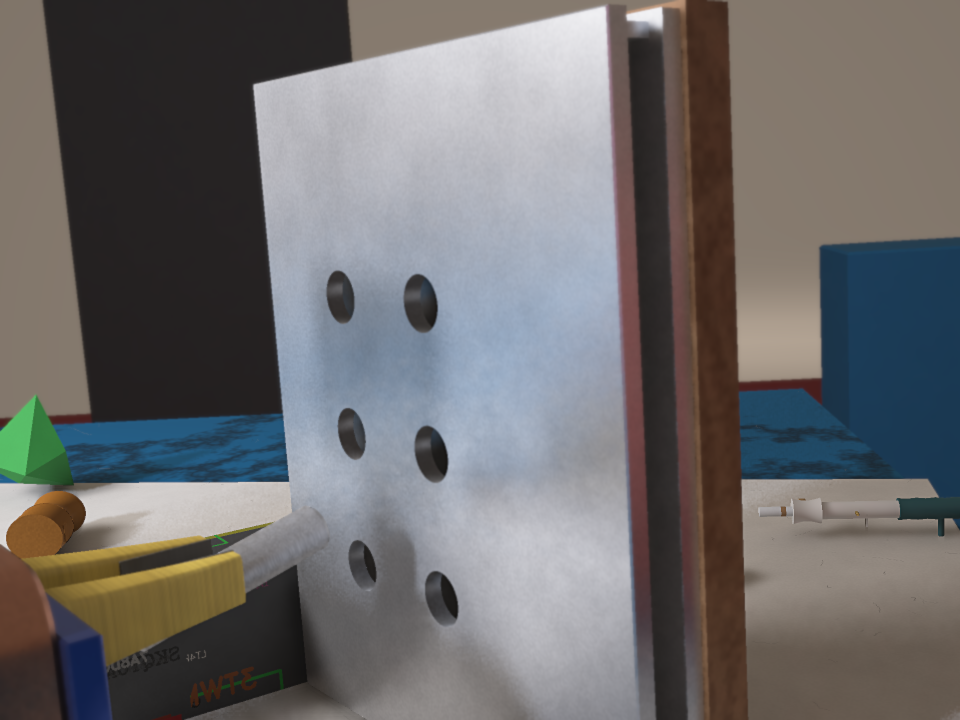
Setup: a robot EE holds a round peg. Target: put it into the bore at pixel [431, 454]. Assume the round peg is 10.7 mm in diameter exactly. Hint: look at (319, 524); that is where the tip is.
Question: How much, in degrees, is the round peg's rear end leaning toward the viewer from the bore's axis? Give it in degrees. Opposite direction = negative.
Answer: -5

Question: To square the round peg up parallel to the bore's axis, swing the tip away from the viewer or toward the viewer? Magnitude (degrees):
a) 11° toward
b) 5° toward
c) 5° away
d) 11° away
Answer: c

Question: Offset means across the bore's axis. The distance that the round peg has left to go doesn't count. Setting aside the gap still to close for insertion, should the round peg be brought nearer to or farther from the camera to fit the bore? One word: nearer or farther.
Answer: nearer

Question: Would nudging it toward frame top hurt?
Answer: No

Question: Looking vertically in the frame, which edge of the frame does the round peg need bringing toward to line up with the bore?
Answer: The top edge

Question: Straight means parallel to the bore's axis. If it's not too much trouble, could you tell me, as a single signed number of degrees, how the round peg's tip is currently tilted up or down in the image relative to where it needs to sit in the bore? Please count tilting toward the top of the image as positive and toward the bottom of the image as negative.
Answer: +14°

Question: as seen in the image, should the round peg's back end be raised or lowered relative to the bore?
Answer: it should be raised.
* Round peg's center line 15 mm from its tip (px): (263, 555)
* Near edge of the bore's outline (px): (446, 449)
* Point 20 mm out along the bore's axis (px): (357, 471)
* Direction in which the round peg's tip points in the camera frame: [0.75, -0.39, 0.53]
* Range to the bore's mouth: 26.7 cm
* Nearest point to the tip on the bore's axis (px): (345, 474)
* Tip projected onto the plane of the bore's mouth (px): (402, 502)
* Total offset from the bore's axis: 0.0196 m
